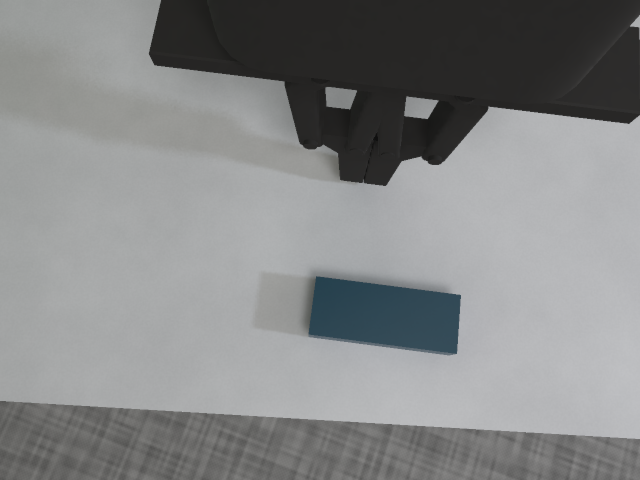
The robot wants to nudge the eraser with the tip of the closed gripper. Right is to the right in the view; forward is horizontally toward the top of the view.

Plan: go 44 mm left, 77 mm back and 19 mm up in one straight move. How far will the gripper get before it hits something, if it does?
All the way
